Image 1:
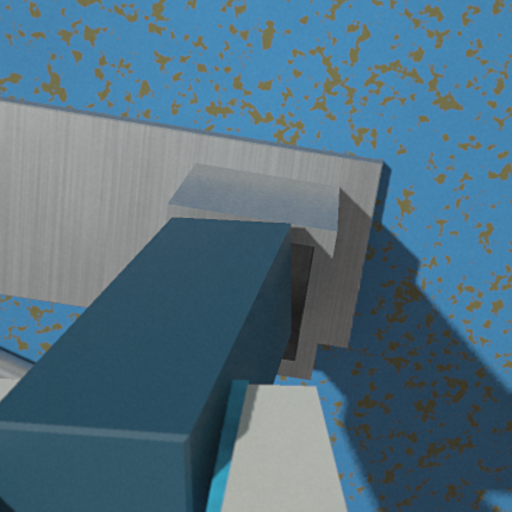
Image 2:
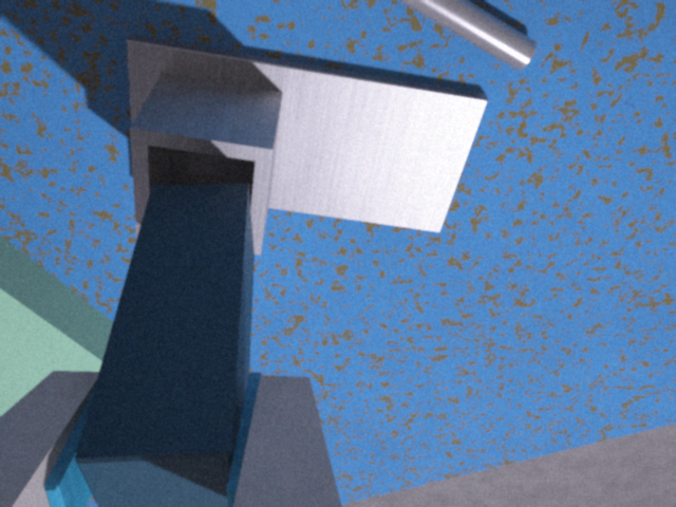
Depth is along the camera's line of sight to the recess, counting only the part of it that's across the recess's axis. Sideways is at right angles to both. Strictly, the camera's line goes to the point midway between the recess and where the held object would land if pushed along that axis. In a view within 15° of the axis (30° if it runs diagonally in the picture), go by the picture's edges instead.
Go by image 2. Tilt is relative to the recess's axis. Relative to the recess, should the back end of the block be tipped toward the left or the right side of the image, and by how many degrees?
Toward the left side, 5 degrees
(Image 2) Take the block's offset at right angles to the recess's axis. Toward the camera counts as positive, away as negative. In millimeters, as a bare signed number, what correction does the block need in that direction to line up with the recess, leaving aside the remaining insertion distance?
4
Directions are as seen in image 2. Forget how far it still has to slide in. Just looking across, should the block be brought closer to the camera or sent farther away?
closer
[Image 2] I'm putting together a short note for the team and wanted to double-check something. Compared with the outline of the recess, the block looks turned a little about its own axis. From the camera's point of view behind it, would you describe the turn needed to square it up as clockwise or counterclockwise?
Clockwise
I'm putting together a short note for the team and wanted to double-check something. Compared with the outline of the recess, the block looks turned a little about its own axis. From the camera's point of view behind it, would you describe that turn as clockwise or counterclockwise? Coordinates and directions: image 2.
Counterclockwise
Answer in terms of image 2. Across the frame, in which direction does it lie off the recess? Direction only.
right
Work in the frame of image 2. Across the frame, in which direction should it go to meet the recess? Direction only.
left
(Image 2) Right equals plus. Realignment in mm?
-3 mm
